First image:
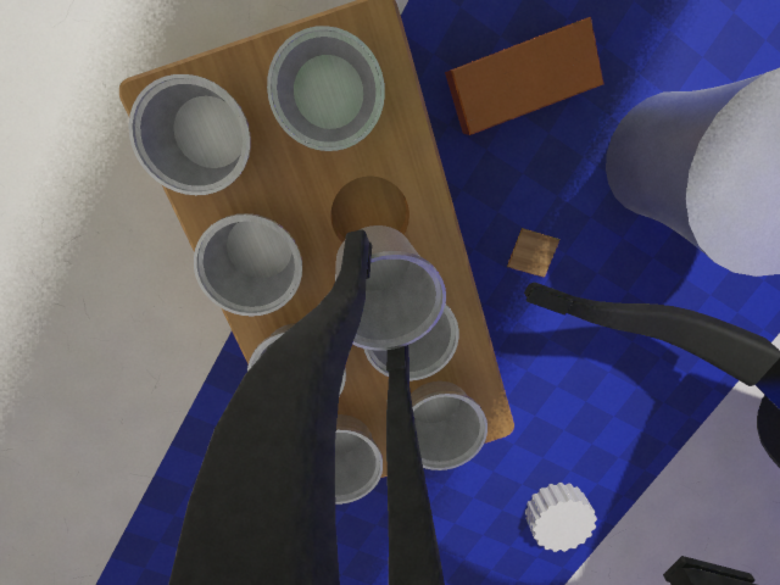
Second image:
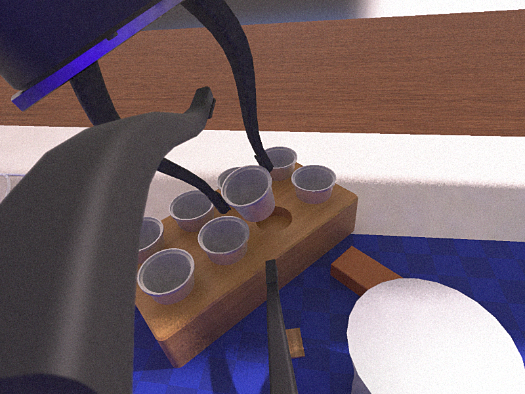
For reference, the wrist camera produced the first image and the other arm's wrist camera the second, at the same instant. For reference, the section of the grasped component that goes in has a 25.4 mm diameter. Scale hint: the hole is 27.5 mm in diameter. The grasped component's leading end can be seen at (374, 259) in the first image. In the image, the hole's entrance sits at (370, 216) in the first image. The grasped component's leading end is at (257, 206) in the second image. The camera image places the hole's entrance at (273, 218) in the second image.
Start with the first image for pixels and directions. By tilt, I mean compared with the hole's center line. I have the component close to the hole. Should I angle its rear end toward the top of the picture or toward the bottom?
Top
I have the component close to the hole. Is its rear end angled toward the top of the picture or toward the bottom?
Bottom
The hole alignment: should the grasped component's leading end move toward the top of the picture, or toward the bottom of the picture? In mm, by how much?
11.1 mm up
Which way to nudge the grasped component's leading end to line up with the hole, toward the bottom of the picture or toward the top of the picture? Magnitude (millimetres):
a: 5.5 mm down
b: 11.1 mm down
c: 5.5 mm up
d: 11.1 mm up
d
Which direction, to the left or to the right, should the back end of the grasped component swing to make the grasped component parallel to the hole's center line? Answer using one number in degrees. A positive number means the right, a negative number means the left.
-6
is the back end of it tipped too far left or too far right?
right
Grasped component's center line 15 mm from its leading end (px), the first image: (382, 285)
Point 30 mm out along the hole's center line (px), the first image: (375, 236)
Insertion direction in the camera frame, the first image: [-0.11, -0.34, 0.93]
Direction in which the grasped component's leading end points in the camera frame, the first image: [-0.20, -0.58, 0.79]
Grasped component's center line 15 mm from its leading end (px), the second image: (250, 194)
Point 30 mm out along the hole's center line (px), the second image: (270, 187)
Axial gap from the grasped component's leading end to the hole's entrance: 16.8 mm
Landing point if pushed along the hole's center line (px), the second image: (260, 223)
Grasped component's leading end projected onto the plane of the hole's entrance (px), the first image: (372, 246)
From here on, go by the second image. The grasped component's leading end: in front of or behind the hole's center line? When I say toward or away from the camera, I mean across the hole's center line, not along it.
In front
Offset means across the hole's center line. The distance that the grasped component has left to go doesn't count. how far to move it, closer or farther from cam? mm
farther, 3.8 mm
